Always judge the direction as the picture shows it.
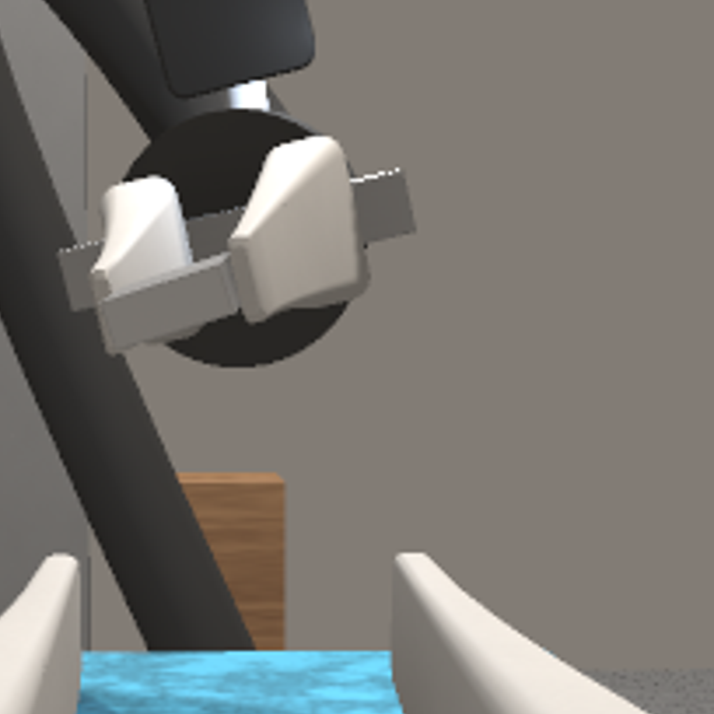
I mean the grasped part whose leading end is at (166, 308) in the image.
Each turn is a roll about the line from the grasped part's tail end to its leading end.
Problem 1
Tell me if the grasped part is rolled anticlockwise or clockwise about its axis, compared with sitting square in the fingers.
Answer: anticlockwise
